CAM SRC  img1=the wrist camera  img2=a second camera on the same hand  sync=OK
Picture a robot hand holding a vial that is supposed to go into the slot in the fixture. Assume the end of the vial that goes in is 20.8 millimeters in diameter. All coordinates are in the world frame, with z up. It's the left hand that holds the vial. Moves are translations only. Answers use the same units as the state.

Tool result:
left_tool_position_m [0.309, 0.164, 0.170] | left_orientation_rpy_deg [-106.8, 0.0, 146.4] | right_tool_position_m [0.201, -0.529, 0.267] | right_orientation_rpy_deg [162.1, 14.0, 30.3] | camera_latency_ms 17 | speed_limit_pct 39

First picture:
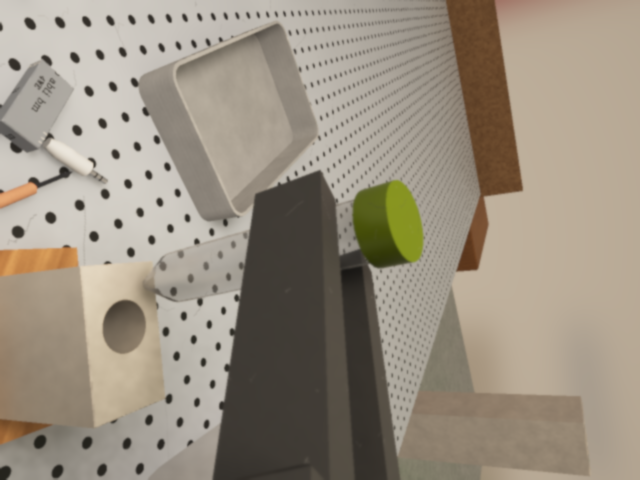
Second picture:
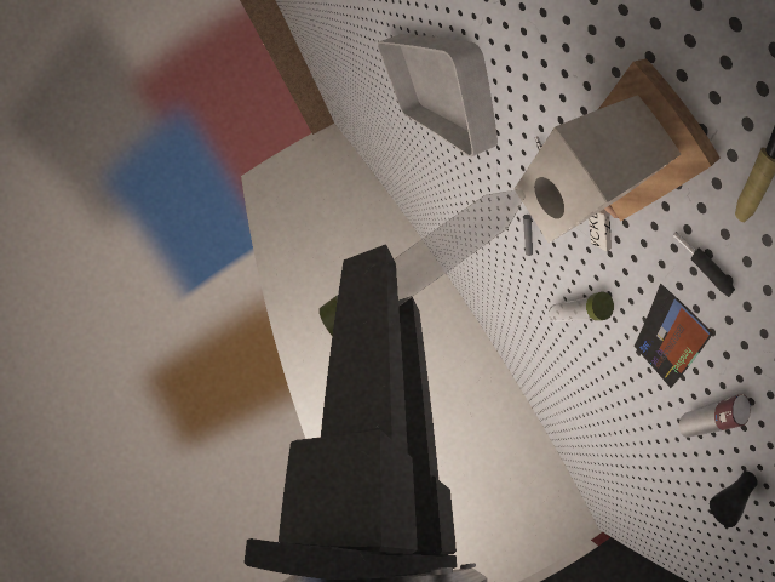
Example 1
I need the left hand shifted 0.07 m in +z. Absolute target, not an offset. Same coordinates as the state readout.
[0.309, 0.164, 0.240]
